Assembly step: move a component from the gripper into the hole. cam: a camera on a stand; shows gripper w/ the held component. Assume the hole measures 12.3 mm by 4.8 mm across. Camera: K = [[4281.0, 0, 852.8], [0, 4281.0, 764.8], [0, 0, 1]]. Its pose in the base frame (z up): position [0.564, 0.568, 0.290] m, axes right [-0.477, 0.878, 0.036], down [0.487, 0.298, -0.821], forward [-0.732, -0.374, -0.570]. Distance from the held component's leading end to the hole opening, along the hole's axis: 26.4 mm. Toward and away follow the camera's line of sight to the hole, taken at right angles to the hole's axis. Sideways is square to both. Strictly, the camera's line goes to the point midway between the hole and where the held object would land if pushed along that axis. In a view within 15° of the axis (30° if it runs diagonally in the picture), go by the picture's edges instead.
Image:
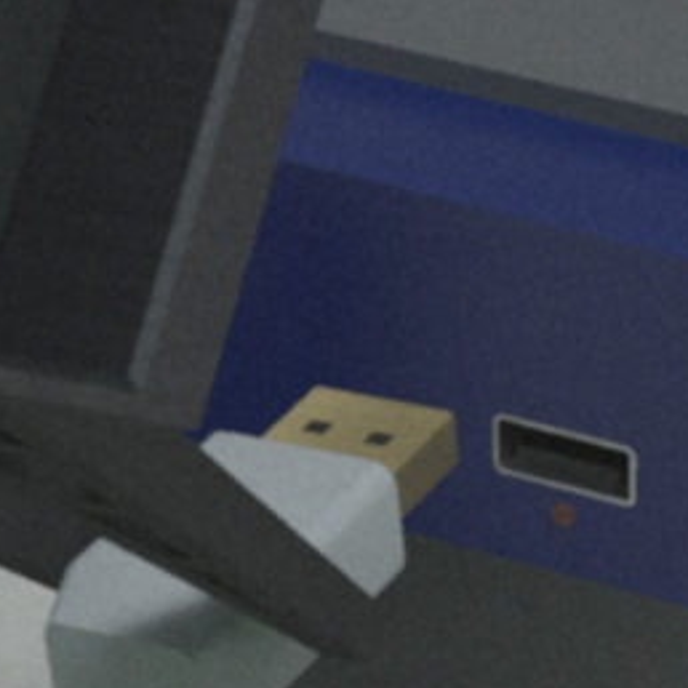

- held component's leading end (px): x=387, y=423
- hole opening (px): x=564, y=459
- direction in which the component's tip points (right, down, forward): [0.40, -0.53, 0.75]
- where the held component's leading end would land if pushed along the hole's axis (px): x=546, y=276
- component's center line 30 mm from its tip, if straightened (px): x=181, y=614

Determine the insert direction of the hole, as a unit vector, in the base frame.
[-1.00, -0.08, 0.00]

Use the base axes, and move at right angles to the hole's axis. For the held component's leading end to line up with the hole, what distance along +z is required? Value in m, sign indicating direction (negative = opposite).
-0.017

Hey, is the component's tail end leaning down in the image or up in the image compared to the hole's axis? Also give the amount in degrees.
down, 1 degree

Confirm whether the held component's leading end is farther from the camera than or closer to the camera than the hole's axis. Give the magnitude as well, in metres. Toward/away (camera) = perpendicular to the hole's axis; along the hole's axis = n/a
closer, 0.012 m

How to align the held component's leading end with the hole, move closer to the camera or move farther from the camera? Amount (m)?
farther, 0.012 m

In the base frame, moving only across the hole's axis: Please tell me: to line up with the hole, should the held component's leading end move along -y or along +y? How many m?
+y, 0.002 m

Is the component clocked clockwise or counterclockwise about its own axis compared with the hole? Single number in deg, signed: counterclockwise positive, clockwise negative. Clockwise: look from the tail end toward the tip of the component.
4
